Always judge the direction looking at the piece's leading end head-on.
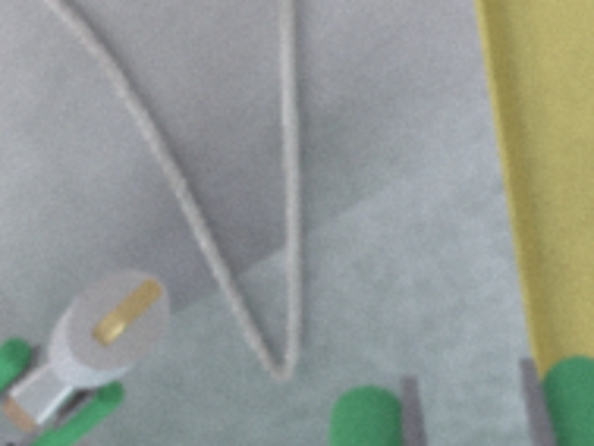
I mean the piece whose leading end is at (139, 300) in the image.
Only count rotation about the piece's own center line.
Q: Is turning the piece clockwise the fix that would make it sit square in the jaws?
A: No
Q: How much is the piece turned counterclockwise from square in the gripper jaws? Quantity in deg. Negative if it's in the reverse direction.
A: -25
